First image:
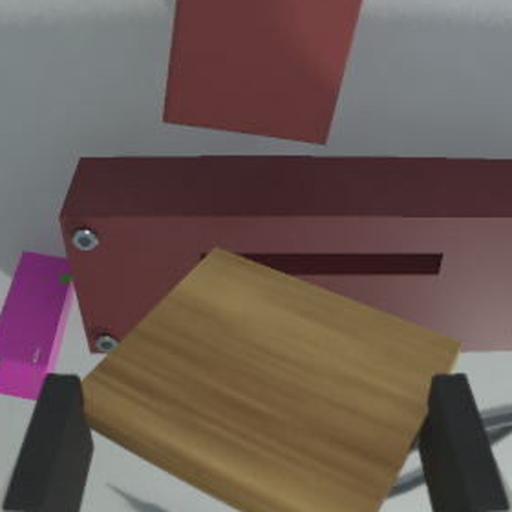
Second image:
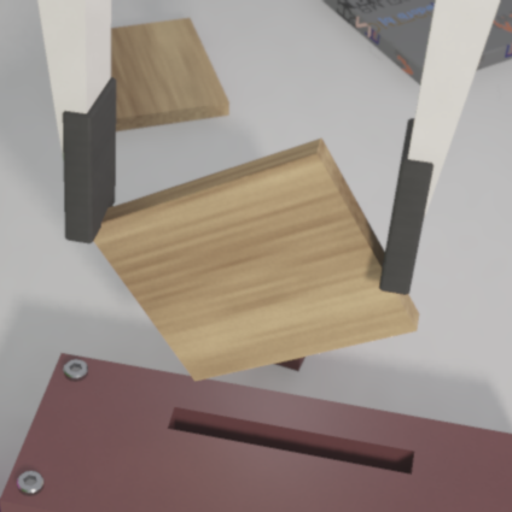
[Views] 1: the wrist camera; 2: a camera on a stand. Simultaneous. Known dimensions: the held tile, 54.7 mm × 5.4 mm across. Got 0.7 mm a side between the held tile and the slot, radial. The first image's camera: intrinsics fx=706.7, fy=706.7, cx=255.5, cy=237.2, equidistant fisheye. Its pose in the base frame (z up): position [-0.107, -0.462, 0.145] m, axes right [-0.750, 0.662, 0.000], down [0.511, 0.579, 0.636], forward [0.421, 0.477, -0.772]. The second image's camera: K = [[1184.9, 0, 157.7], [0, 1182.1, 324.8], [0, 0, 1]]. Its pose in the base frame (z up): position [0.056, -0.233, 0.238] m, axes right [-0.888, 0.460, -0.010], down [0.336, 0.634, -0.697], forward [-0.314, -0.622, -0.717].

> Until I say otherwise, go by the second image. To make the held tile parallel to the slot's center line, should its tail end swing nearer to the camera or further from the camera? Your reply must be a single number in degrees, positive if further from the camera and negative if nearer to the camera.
-4
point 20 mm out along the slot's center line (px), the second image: x=296, y=382
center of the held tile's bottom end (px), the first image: x=331, y=301
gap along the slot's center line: 21.1 mm
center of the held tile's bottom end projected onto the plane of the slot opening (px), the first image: x=324, y=234
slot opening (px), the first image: x=322, y=264
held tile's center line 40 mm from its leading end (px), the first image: x=223, y=444
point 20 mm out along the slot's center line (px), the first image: x=329, y=328
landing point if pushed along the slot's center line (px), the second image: x=295, y=410
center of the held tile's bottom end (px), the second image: x=302, y=349
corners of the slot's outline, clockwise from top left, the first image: x=199, y=253, x=443, y=253, x=438, y=274, x=201, y=275
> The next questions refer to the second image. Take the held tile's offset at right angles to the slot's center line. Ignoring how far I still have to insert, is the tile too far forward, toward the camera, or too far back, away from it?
It's too far back.
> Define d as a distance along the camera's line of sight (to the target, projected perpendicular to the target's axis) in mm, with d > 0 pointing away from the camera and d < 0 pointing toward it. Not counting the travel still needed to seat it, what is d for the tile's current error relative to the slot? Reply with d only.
8.9
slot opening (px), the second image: x=289, y=439
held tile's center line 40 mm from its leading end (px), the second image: x=216, y=216
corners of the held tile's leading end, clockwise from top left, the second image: x=200, y=365, x=420, y=314, x=417, y=331, x=195, y=381
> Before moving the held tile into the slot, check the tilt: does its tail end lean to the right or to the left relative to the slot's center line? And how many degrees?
left, 31 deg
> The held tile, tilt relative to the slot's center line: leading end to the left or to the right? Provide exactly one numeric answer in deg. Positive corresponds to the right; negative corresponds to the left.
31
